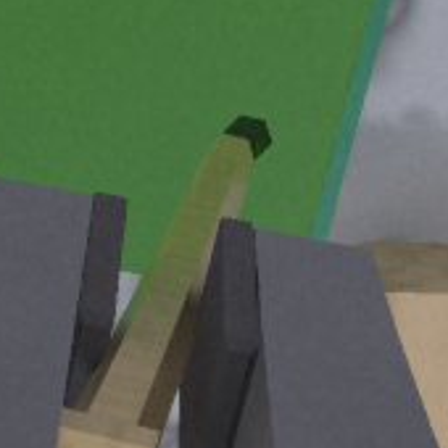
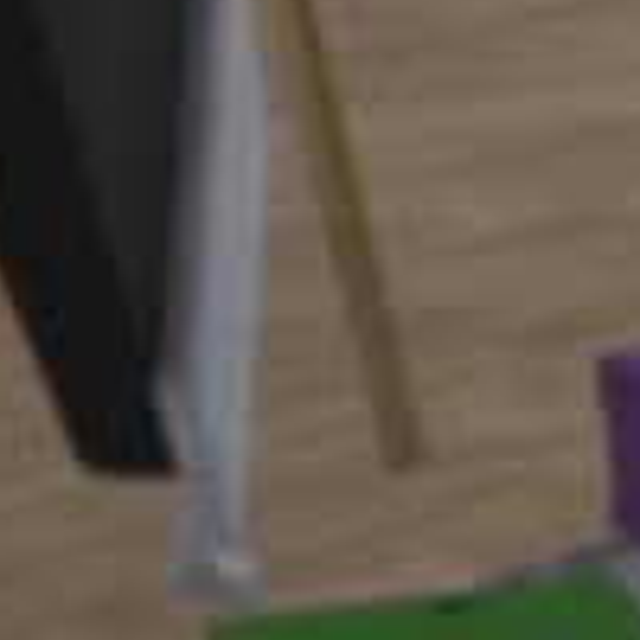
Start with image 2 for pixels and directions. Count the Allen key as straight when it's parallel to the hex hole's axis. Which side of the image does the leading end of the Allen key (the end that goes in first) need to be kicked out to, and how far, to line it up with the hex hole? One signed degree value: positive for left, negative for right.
8°
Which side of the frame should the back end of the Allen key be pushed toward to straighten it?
Right
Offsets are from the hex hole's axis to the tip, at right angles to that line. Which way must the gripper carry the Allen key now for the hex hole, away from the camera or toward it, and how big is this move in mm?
Away from the camera, 2.4 mm.
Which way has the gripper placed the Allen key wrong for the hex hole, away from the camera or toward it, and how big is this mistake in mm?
Toward the camera, 2.4 mm.
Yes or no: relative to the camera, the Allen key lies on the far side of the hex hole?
No
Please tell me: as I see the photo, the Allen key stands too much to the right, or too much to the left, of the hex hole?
Too much to the left
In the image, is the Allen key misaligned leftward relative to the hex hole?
Yes
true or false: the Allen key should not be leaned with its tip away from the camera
true
